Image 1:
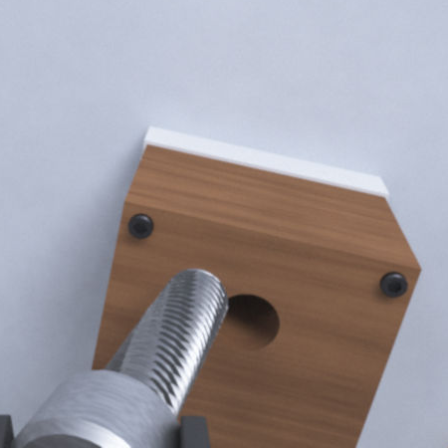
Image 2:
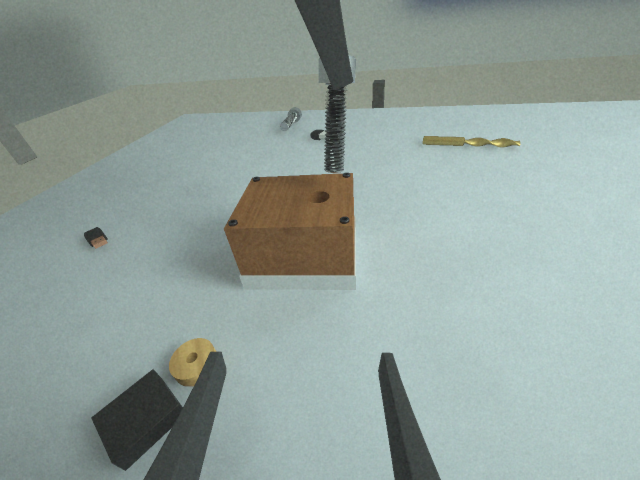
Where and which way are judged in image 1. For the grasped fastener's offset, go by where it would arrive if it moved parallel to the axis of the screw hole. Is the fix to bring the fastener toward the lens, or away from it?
Away from the lens, 15 mm.
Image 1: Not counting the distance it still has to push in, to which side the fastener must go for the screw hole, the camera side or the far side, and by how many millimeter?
To the far side, 15 mm.
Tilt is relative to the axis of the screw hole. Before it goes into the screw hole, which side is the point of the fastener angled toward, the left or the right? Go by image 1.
It's angled toward the right.
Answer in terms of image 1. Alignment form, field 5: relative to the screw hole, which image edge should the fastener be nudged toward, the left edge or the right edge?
Right edge
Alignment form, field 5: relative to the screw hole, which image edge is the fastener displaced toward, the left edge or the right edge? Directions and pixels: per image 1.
Left edge
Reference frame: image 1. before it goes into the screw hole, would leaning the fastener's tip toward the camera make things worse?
no
